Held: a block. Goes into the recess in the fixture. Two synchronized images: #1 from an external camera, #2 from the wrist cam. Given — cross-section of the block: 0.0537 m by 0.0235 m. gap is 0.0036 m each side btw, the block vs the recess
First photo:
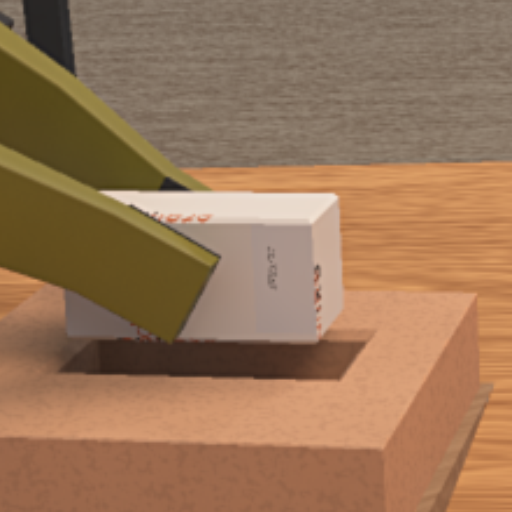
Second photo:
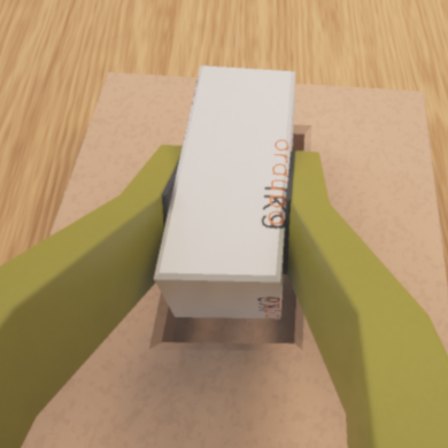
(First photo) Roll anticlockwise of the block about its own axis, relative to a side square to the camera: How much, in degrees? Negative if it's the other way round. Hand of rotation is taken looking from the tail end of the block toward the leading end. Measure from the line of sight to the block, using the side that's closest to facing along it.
-18
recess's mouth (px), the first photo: (210, 350)
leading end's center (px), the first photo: (207, 326)
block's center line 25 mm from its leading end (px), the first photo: (200, 211)
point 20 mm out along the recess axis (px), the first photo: (204, 259)
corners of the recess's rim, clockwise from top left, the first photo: (47, 369), (97, 326), (366, 332), (333, 377)
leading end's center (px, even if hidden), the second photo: (242, 211)
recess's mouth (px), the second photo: (242, 220)
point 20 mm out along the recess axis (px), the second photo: (237, 183)
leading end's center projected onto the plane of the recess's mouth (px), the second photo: (243, 221)
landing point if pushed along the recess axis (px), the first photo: (209, 350)
